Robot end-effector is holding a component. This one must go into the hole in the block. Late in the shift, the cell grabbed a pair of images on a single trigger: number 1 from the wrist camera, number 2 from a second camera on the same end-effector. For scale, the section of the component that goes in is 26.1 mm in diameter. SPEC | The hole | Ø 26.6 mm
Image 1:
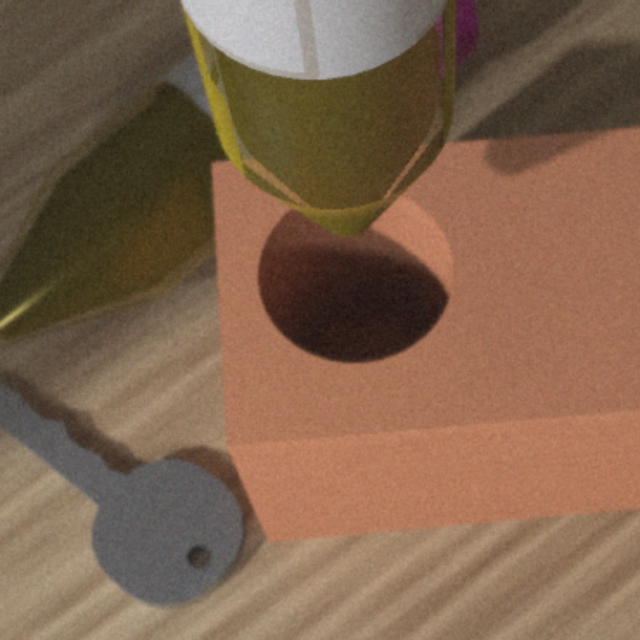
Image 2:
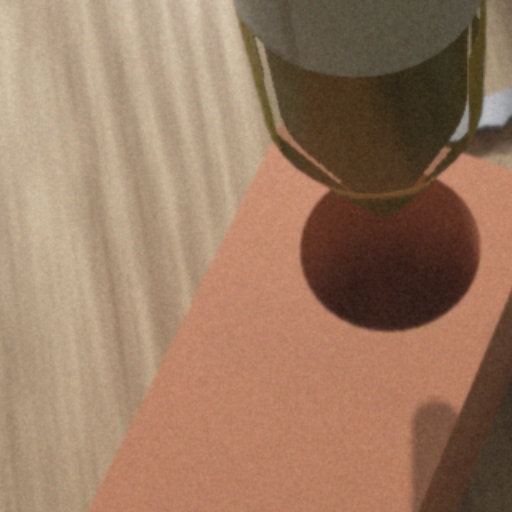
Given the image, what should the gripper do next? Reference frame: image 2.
It's lined up and straight, so push it straight in.
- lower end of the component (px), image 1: (348, 213)
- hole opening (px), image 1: (355, 273)
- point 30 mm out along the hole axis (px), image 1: (340, 150)
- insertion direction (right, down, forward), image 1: [-0.01, 0.29, 0.96]
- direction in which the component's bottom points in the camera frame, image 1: [-0.01, 0.30, 0.95]
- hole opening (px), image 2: (390, 248)
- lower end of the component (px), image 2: (384, 194)
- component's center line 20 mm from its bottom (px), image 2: (374, 110)
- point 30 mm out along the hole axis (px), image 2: (376, 136)
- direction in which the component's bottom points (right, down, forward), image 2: [-0.02, 0.28, 0.96]
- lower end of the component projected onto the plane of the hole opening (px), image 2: (391, 248)
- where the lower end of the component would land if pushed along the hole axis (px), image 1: (355, 272)
